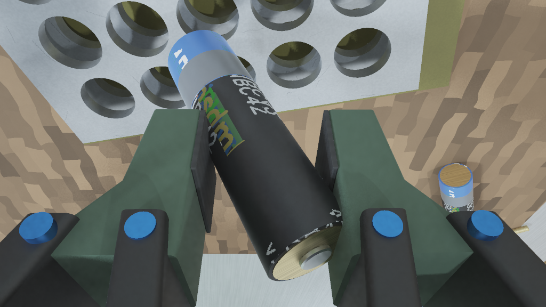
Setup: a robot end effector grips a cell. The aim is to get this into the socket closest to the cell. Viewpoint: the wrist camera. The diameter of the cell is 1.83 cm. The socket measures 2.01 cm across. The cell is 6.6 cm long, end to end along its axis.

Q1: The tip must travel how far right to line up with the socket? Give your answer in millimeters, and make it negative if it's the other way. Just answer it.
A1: -0.3
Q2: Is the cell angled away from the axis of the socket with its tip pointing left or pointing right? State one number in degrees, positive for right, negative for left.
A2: -24
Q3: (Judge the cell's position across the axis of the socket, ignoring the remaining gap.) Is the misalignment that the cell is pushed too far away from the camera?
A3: Yes
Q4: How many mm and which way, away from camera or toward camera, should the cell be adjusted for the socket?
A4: 1.1 mm toward the camera.
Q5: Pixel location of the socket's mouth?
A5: (207, 16)
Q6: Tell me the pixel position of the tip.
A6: (199, 59)
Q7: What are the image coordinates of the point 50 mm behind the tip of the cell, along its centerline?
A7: (277, 191)
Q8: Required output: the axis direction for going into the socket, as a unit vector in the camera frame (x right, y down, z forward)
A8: [-0.02, -0.74, 0.68]
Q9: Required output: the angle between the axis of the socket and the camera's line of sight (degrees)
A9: 28°
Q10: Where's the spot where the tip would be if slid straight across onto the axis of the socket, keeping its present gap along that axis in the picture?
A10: (199, 55)
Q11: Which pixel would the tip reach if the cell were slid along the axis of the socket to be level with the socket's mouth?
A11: (208, 19)
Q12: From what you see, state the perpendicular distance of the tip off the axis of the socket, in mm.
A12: 1.2 mm
